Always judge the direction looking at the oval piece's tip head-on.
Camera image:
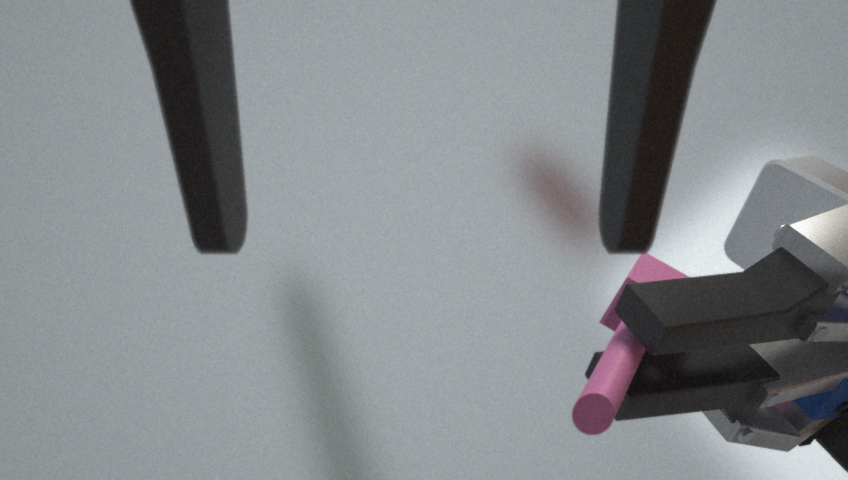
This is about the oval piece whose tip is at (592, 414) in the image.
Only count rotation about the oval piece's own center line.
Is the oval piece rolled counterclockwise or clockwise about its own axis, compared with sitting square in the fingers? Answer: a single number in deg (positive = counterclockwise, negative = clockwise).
-6

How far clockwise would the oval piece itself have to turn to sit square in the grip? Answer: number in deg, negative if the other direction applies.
-6
